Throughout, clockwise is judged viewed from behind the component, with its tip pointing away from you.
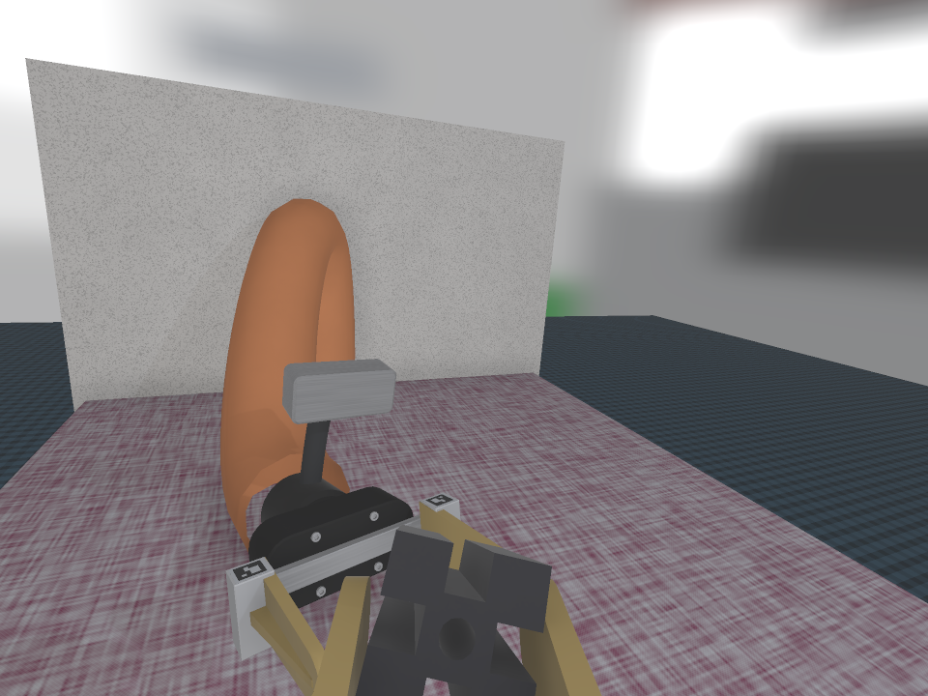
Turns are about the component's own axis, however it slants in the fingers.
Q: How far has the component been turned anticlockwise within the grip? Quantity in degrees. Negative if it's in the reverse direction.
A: -11
